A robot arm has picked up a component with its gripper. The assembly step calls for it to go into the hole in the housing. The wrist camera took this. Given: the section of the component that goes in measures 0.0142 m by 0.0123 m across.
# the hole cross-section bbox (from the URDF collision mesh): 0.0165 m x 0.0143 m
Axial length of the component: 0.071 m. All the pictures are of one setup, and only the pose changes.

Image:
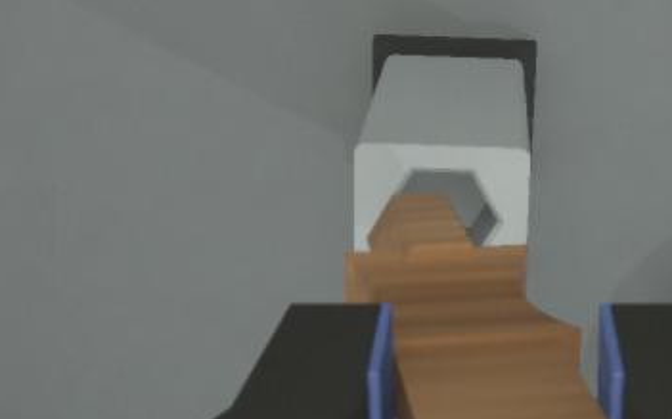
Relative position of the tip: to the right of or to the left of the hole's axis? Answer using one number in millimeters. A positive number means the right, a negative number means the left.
-3.1
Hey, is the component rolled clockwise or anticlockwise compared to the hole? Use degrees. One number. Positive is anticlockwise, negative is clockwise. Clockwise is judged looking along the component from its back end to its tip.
1
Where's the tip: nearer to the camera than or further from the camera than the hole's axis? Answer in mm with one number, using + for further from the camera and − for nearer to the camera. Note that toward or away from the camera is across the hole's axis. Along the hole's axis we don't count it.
-0.3
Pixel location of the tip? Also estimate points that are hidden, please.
(416, 234)

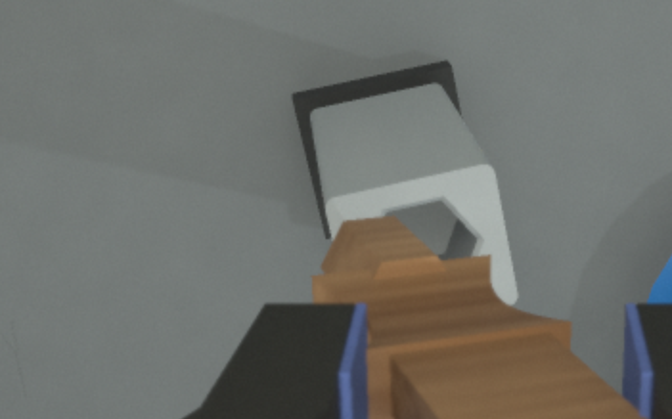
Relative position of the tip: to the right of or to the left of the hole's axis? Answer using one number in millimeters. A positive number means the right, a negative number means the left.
-7.7
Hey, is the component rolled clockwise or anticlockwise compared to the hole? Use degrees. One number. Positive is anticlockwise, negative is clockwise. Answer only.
-10
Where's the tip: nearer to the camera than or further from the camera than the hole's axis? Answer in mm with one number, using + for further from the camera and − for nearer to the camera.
-4.9
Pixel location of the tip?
(369, 259)

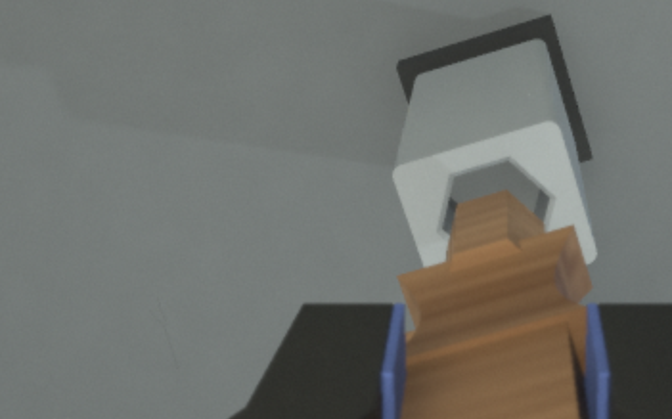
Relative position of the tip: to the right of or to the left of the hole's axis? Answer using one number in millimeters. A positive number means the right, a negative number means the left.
-0.1
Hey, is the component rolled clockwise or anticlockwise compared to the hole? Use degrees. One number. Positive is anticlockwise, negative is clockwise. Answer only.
0
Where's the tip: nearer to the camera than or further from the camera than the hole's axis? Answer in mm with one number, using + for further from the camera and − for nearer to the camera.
0.0
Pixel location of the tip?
(495, 235)

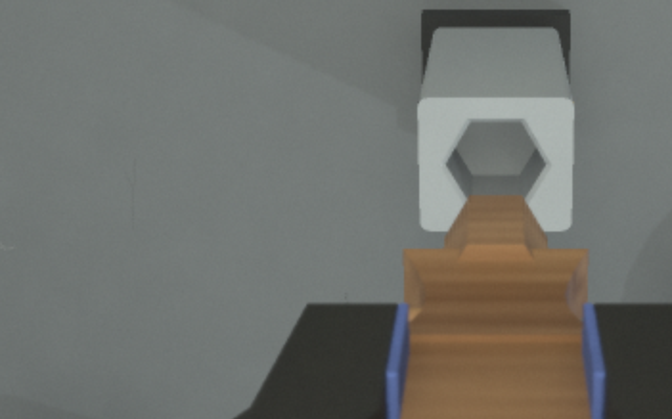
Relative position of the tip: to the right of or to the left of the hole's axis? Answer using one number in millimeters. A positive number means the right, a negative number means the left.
0.0
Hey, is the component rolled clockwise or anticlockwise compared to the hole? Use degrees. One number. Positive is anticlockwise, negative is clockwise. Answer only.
0
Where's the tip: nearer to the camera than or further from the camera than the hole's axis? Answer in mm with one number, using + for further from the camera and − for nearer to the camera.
0.0
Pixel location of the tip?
(495, 235)

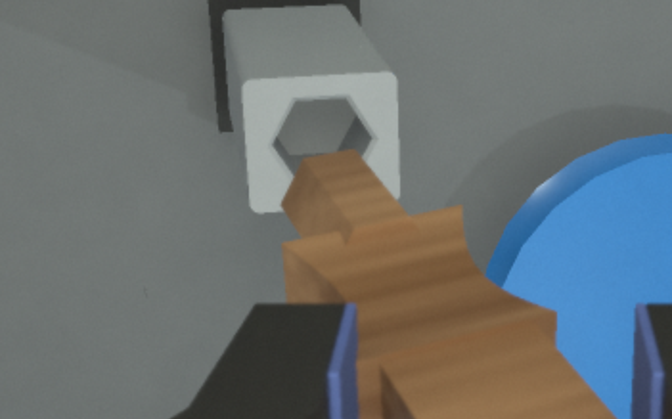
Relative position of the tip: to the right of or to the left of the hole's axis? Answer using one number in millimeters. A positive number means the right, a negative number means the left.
-1.8
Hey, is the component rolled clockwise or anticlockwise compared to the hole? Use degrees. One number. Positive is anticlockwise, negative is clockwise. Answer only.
3
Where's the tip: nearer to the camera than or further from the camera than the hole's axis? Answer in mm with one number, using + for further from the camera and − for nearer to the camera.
-6.5
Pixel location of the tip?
(330, 192)

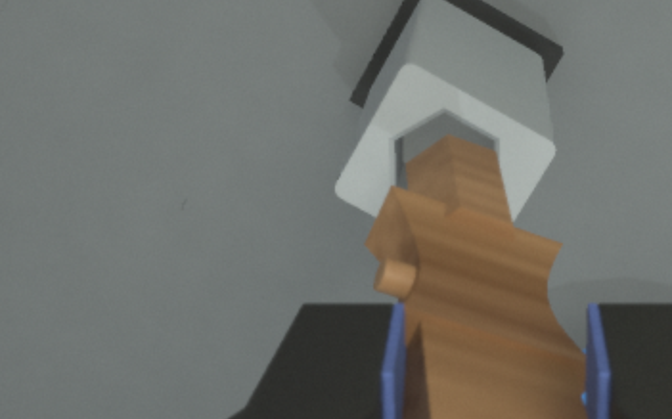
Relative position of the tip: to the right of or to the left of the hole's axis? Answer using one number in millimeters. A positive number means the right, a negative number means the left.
1.3
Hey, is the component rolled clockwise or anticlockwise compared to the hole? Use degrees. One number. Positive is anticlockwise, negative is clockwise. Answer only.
6
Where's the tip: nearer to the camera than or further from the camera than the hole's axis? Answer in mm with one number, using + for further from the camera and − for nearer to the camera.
-1.9
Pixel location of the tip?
(453, 178)

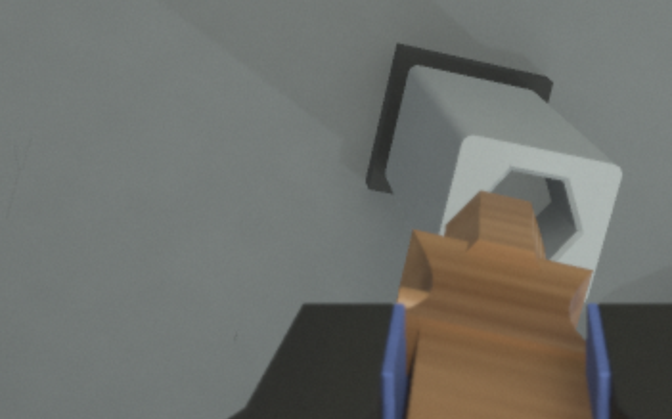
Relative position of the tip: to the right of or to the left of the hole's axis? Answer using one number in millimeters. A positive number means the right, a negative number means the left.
-7.1
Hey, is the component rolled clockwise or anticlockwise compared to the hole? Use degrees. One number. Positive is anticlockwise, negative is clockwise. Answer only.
1
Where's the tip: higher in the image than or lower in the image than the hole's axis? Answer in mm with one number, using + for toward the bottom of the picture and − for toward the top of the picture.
-2.0
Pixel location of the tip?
(495, 235)

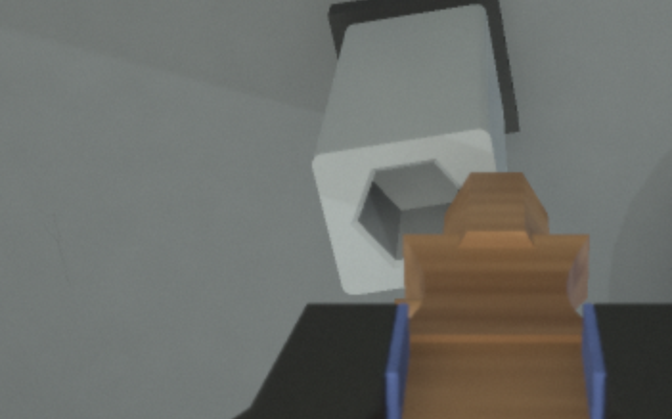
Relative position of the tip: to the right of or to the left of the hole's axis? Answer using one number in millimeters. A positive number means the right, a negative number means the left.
11.4
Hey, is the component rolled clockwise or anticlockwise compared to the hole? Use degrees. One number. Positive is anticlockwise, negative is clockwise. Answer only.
-9
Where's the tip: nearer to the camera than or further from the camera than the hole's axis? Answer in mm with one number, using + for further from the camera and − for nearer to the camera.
-2.2
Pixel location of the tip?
(496, 211)
